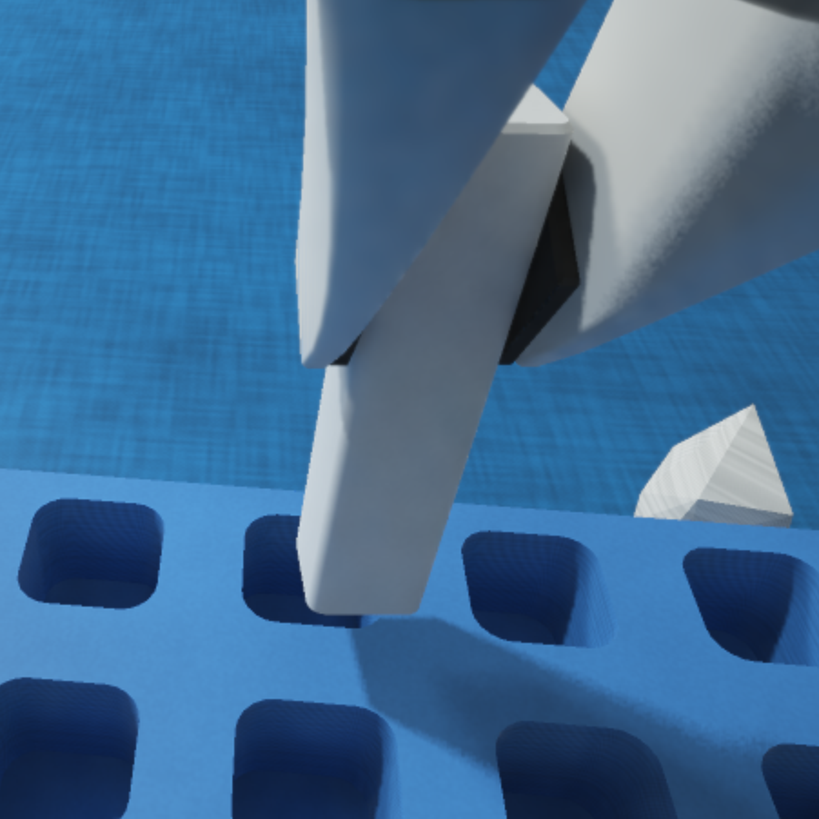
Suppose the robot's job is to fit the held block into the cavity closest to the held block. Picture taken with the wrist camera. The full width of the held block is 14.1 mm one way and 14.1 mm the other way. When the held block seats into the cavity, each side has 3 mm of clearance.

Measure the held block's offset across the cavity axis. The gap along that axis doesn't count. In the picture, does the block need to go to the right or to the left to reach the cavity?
It needs to go to the left.
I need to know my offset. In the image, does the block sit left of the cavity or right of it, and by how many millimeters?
Right of it, 5.8 mm
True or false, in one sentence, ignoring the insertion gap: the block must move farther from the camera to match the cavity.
True, it must move farther from the camera.
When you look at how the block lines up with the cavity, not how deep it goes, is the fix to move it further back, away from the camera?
Yes
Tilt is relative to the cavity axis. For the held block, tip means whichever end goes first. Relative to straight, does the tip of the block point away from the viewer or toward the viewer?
toward
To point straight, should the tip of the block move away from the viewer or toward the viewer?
away
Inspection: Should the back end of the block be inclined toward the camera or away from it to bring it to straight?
The back end should be inclined 5.3° toward the camera.
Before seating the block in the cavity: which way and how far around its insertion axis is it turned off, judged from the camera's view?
counterclockwise 6.1°
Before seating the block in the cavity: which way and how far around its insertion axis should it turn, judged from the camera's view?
clockwise 6.1°
